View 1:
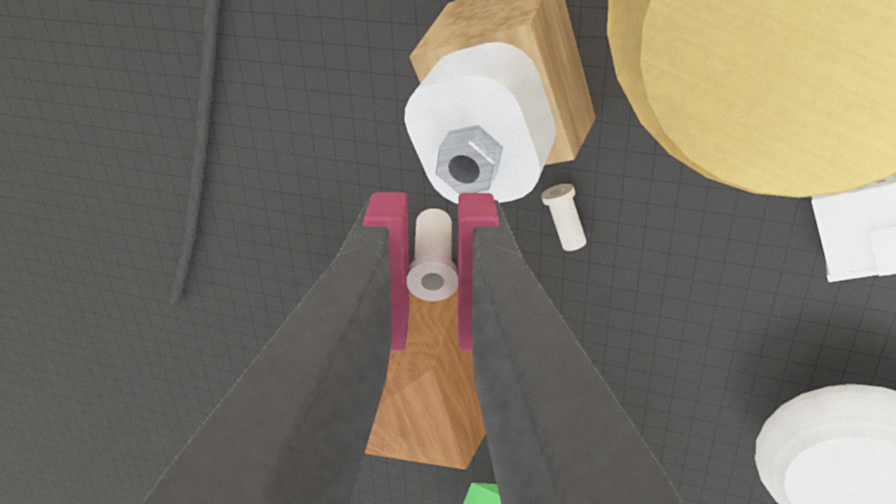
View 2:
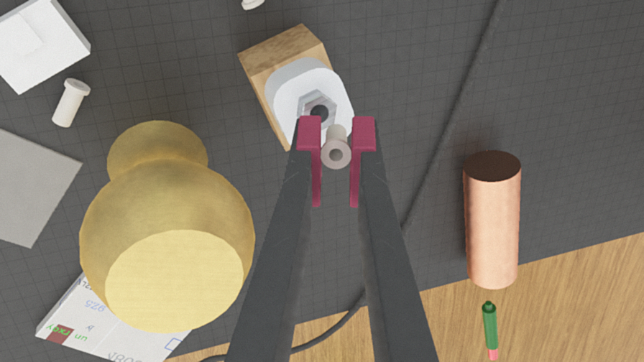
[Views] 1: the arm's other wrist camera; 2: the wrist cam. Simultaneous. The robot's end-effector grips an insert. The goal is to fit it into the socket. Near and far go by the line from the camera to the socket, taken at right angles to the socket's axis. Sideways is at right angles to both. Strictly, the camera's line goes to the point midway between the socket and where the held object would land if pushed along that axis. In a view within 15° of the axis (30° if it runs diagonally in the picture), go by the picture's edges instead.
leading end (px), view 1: x=433, y=223
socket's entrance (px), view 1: x=463, y=169
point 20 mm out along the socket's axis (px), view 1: x=436, y=218
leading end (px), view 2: x=336, y=133
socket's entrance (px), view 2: x=319, y=114
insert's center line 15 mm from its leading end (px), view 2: x=336, y=150
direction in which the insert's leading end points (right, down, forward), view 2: [0.03, -0.44, 0.90]
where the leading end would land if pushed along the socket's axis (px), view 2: x=319, y=114
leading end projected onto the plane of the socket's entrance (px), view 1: x=463, y=169
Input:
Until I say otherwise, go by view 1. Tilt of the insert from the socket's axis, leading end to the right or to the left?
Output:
left
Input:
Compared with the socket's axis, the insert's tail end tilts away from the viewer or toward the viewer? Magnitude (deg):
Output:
toward, 7°
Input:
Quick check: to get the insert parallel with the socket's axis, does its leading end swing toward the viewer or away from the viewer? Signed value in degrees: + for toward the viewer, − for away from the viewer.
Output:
+7
